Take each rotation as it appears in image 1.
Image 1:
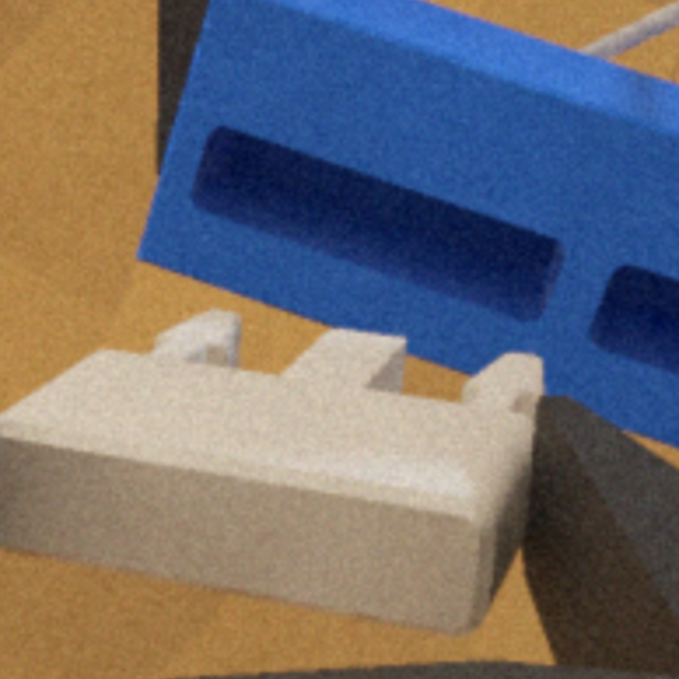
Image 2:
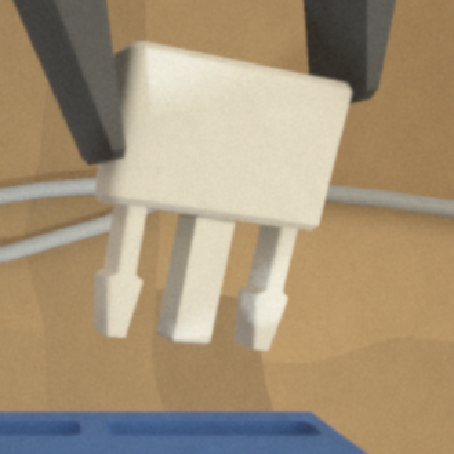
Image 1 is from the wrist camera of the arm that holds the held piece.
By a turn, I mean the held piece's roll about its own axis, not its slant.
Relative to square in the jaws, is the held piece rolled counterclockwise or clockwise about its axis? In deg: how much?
clockwise, 2 deg

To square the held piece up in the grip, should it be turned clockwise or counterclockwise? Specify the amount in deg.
counterclockwise, 2 deg
